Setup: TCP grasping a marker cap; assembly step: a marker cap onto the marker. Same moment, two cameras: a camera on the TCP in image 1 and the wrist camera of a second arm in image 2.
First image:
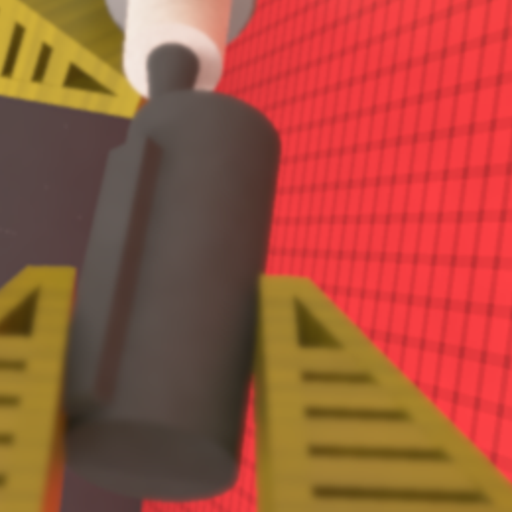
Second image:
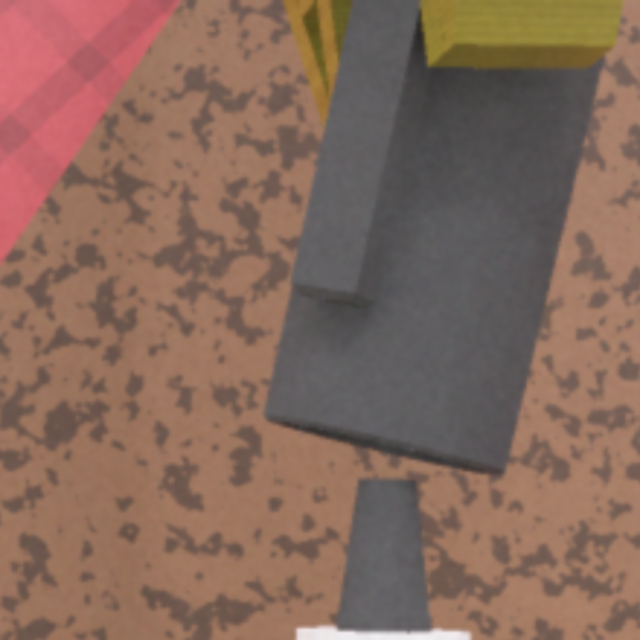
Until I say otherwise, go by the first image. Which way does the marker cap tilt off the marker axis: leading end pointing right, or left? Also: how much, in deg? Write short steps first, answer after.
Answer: Leading end at [205, 141]
30 mm back along its center line: [162, 387]
If it were straight, that would be at [189, 354]
The difference has a component of 23.8 px left
At about 11.04 px/mm, that's 23.8 / 11.04 = 2.2 mm
Its rear end leans asin(2.2 / 30) = 4° that way, so its leading end points right
=> Right, 4°
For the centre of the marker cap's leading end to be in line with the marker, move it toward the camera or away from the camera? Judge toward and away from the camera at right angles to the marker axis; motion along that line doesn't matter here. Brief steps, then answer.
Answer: The first image: leading end at [205, 141], marker at [167, 118]
The second image: leading end at [383, 448], marker at [387, 479]
Let g be the gap along the axis, d the offset away from the first image's camera, and s the offset to the right in the first image
s ≈ 4.3 mm
In the first image it looks 1.9 mm out along the axis: 0.62 g + 0.79 d - 0.02 s = 1.9
In the second image it looks 2.0 mm out along the axis: 1.0 g - 0.01 d - 0.04 s = 2.0
Solving: g = 2.2 mm, d = 0.8 mm
=> Toward
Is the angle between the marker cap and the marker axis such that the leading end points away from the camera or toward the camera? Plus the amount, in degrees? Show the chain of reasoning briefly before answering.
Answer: Leading end at [205, 141]
30 mm back along its center line: [162, 387]
If it were straight, that would be at [189, 354]
The difference has a component of 41.1 px away from the camera
At about 7.16 px/mm, that's 41.1 / 7.16 = 5.7 mm
Its rear end leans asin(5.7 / 30) = 11° that way, so its leading end points toward the camera
=> Toward, 11°
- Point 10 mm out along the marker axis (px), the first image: [160, 179]
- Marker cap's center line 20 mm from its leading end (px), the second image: [454, 140]
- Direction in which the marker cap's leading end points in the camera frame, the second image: [-0.23, 0.97, 0.11]
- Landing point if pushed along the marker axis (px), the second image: [382, 482]
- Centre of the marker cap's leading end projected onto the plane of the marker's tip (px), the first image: [206, 127]
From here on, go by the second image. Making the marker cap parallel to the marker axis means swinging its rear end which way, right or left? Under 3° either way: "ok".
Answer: Left
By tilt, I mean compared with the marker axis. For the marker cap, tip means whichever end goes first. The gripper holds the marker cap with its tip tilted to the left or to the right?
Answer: The tip is tilted to the left.
